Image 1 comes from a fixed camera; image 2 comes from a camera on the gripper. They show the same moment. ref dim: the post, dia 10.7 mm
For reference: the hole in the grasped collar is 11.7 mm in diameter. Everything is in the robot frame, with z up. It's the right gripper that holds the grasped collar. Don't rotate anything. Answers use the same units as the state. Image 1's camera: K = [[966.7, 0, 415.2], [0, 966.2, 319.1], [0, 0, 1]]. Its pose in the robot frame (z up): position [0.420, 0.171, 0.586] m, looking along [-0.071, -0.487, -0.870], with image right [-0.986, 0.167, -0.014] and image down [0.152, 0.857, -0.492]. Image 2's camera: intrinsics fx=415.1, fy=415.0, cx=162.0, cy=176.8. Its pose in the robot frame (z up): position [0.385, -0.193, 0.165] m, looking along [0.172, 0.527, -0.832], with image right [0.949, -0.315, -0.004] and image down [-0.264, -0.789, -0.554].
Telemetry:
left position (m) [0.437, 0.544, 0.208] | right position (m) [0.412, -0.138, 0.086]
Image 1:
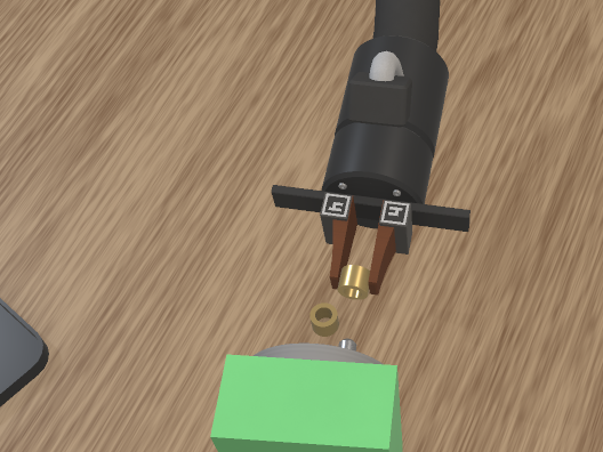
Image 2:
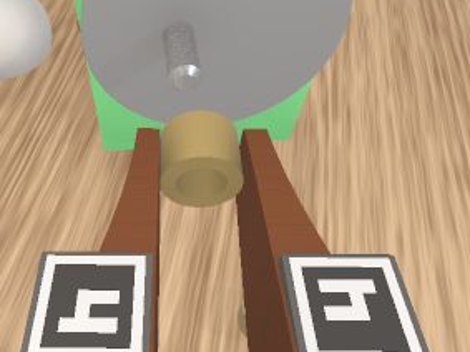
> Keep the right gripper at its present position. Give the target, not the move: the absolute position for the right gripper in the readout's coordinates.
[0.412, -0.138, 0.086]
